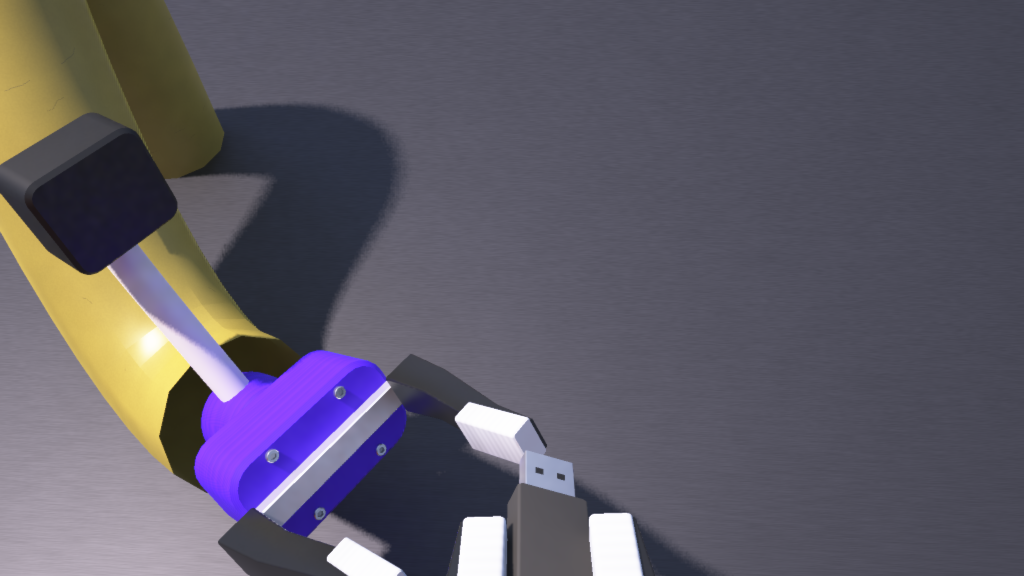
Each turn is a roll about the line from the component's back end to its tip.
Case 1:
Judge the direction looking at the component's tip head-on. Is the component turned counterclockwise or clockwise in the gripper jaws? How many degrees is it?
Counterclockwise, 22.9°
